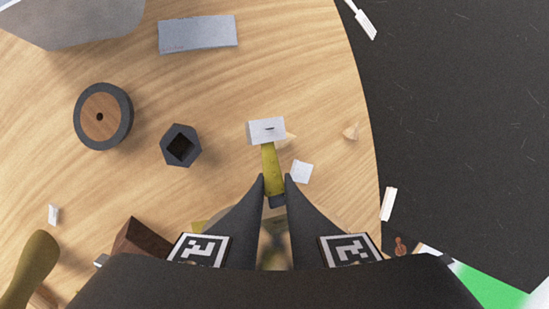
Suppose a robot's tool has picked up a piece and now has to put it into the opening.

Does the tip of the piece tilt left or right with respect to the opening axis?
right

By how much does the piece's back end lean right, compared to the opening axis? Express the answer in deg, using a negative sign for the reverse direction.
-9.1

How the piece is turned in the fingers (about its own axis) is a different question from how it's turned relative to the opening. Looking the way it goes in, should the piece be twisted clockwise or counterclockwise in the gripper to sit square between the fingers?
It should be twisted clockwise in the gripper.

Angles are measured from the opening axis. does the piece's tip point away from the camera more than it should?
no

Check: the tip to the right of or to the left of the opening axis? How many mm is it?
left, 2.0 mm

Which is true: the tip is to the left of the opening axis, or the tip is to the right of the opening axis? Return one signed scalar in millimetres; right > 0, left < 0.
-2.0

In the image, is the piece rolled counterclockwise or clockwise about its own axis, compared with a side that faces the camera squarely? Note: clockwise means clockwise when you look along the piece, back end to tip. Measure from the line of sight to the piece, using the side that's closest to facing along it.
counterclockwise

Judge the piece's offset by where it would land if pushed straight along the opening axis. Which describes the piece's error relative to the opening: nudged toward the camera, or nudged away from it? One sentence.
It's nudged away from the camera.

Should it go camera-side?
Yes.
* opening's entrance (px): (280, 221)
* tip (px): (277, 206)
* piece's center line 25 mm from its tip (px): (271, 169)
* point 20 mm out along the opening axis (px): (281, 193)
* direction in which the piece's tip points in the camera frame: [0.16, 0.98, 0.14]
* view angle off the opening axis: 57.8 degrees
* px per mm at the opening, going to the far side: 0.8
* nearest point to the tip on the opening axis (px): (280, 207)
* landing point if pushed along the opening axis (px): (277, 219)
